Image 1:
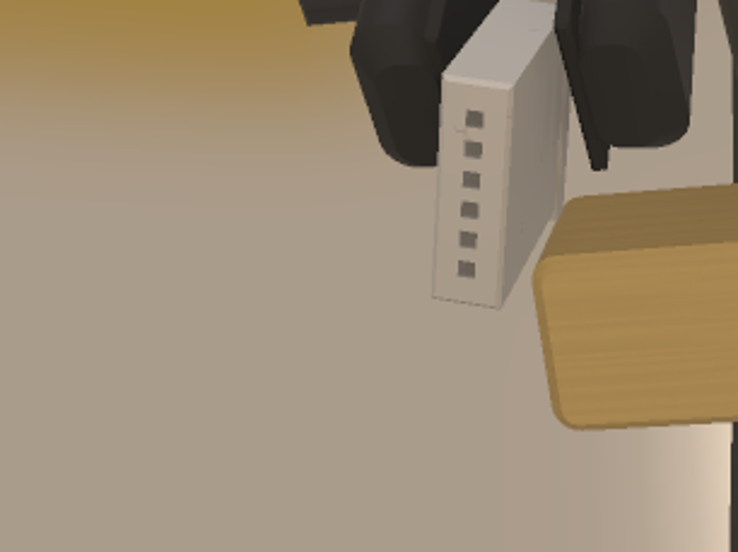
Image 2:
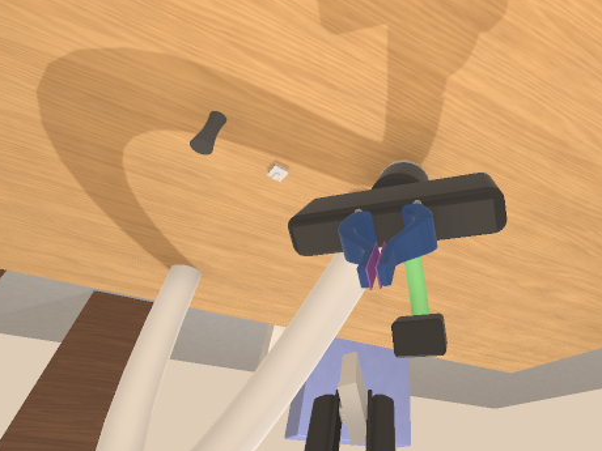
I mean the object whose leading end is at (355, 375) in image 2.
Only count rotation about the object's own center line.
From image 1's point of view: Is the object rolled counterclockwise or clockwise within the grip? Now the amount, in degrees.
clockwise, 13 degrees

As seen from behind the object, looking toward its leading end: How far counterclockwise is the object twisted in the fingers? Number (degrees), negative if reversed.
+13

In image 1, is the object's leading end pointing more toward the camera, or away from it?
toward

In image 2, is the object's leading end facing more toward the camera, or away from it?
away
